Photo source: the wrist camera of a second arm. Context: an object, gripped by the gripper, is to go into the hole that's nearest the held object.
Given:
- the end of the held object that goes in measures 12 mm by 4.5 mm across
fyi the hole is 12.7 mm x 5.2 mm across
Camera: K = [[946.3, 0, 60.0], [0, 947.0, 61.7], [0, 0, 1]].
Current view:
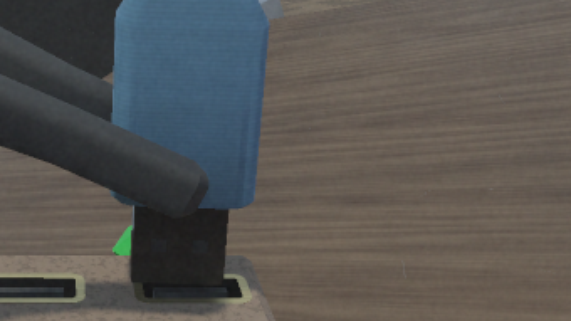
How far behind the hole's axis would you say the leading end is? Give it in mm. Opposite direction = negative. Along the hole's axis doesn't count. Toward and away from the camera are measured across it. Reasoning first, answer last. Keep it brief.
Leading end at (175, 276), hole at (191, 288)
Gap along the axis ≈ 0.7 mm
Pushed straight in, it lands at (175, 281)
Its miss has a component of 5.7 px away from the viewer
Scale that way ≈ 3.83 px/mm
Offset = 5.7 / 3.83 = 1.5 mm
Final answer: +1.5
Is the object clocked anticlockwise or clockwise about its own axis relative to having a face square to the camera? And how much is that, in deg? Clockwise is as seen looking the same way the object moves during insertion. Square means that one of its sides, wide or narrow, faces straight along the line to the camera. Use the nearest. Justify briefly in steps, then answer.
Across its leading end, its midline runs from (130, 274) to (221, 278)
Square to the camera, that would run from (130, 272) to (221, 280)
So it's rolled about 6° anticlockwise
Final answer: anticlockwise, 6°
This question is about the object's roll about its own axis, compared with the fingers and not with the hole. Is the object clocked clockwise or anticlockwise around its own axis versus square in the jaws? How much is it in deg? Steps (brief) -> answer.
Across its leading end, its midline runs from (130, 274) to (221, 278)
Square in the fingers, that would run from (130, 275) to (221, 277)
So it's rolled about 2° clockwise
Final answer: clockwise, 2°
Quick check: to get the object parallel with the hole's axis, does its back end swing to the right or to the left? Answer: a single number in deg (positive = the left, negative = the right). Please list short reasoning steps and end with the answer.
Leading end at (175, 276)
30 mm back along its center line: (188, 59)
If it were straight, that would be at (184, 58)
The difference has a component of 4.3 px to the right
At about 8.22 px/mm, that's 4.3 / 8.22 = 0.5 mm
Its back end leans asin(0.5 / 30) = 1° that way, so its leading end points to the left
Final answer: +1
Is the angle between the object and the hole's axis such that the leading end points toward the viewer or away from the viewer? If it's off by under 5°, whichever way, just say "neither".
neither
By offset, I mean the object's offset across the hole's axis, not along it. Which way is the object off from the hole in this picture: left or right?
left
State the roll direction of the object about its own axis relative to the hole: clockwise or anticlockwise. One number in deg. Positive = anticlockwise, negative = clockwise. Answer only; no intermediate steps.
-2
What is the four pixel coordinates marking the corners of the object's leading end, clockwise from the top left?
(129, 266), (219, 269), (223, 287), (130, 283)
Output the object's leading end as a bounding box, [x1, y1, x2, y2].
[129, 266, 223, 287]
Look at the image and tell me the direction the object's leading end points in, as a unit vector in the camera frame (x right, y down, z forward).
[-0.02, 0.95, 0.30]
